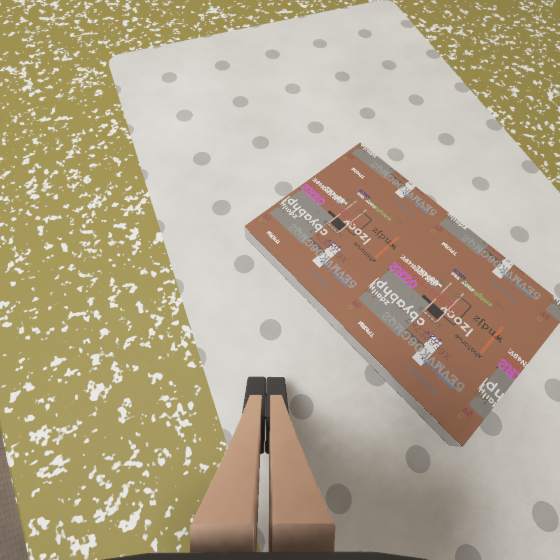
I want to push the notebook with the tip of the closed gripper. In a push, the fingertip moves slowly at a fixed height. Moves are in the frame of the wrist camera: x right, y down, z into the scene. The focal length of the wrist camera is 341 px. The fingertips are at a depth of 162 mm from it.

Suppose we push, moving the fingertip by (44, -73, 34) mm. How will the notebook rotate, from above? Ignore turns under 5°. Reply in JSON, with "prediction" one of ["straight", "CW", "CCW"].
{"prediction": "CW"}

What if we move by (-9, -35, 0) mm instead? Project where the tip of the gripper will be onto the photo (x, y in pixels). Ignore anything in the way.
(247, 318)
